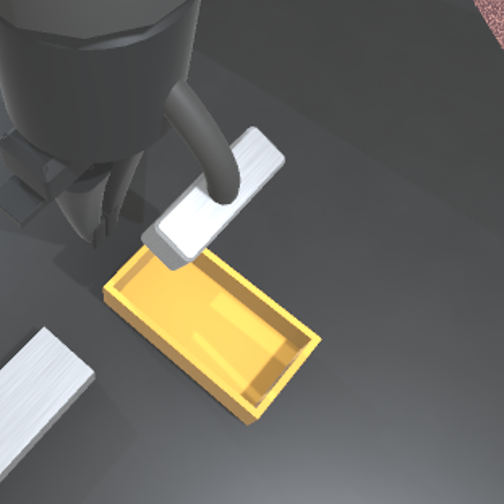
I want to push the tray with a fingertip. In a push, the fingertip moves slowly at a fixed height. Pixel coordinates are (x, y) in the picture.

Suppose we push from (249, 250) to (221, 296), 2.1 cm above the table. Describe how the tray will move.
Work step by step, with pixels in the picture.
In the picture, it goes mostly down.
The center of mass is at (206, 321). Projected to the push's height, it's at (209, 314).
The push's line passes through the center of mass.
Pushing down, through the center of mass, slides it with almost no turn.
Answer: It slides along with almost no turn.
